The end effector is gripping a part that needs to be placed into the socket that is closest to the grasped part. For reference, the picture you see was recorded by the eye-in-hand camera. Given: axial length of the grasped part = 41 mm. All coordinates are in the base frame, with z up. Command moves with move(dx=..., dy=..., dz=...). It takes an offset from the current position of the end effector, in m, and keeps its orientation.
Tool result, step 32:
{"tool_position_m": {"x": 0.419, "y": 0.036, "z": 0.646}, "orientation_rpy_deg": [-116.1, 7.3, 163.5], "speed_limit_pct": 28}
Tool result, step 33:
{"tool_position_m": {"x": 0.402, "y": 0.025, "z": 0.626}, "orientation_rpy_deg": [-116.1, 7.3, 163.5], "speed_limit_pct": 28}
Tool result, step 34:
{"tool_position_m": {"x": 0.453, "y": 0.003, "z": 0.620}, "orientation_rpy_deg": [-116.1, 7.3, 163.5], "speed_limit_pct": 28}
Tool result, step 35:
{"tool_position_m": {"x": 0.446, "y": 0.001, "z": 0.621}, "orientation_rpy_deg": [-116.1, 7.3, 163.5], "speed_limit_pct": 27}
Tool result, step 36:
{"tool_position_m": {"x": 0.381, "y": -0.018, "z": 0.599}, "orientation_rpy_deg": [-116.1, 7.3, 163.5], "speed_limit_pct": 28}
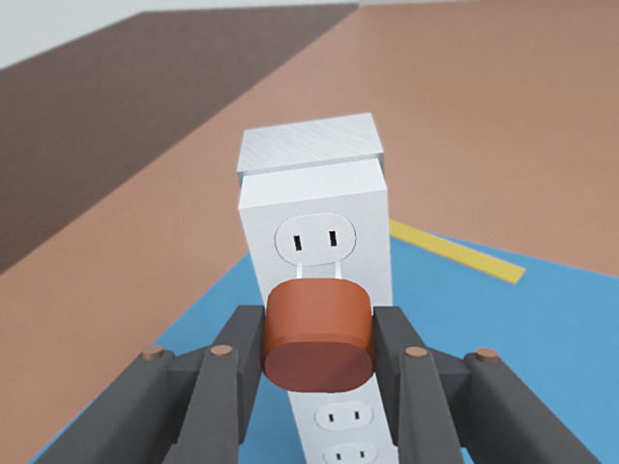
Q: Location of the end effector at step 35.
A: {"x": 0.446, "y": 0.001, "z": 0.621}
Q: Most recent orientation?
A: [-116.1, 7.3, 163.5]
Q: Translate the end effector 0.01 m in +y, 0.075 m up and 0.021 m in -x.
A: move(dx=-0.021, dy=0.010, dz=0.075)
